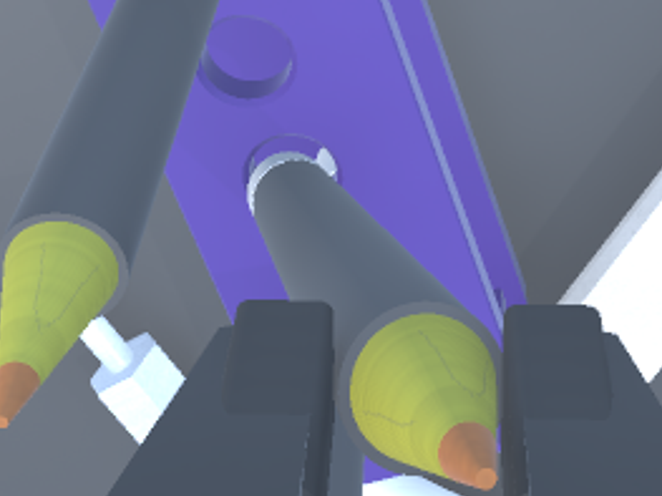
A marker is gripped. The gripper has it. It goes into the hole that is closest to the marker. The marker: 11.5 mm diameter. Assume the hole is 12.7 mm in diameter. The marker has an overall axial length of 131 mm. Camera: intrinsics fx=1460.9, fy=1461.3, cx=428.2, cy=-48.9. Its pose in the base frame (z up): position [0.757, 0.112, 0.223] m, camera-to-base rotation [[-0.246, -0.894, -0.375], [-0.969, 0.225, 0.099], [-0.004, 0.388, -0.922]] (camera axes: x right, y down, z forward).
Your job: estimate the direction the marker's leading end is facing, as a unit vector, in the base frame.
[-0.37, 0.28, -0.89]
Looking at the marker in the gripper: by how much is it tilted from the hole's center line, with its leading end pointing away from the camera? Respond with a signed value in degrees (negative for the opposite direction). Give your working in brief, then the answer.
Leading end at [287, 191]
50 mm back along its center line: [325, 246]
If it were straight, that would be at [245, 437]
The difference has a component of 168.2 px towards the camera
At about 7.51 px/mm, that's 168.2 / 7.51 = 22.4 mm
Its tail end leans asin(22.4 / 50) = 27° that way, so its leading end points away from the camera
Answer: 27
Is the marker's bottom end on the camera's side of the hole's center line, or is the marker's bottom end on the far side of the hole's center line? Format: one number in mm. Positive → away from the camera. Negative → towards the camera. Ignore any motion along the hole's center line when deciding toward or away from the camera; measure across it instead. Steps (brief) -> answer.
Leading end at [287, 191], hole at [292, 177]
Gap along the axis ≈ 4.4 mm
Pushed straight in, it lands at [290, 175]
Its miss has a component of 2.0 px towards the camera
Scale that way ≈ 5.96 px/mm
Offset = 2.0 / 5.96 = 0.3 mm
Answer: -0.3
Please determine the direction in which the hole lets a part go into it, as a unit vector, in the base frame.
[0.00, 0.00, -1.00]
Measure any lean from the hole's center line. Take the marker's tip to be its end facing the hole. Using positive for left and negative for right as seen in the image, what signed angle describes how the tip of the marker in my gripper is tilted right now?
6°
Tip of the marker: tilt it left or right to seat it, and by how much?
Right by 6°
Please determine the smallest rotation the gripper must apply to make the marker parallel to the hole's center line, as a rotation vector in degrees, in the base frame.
[-17, -22, 0]
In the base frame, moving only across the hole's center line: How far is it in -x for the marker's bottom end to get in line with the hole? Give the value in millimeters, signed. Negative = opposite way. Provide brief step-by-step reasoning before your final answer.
Move right ≈ 0.4 mm, along [-0.42, -0.91, 0.00]
Move away from the camera ≈ 0.3 mm, along [-0.91, 0.42, 0.00]
x: 0.4 × -0.42 + 0.3 × -0.91 = -0.4 mm
Answer: 0.4
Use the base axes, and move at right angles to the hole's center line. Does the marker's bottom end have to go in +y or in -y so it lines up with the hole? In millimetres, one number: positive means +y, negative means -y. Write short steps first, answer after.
Move right ≈ 0.4 mm, along [-0.42, -0.91, 0.00]
Move away from the camera ≈ 0.3 mm, along [-0.91, 0.42, 0.00]
y: 0.4 × -0.91 + 0.3 × 0.42 = -0.2 mm
Answer: -0.2
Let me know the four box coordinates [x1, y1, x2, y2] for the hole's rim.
[248, 139, 336, 215]
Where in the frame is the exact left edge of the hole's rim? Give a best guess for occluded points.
[249, 170]
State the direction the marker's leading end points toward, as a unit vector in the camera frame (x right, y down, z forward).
[-0.18, 0.04, 0.98]
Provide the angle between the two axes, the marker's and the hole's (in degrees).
27 deg
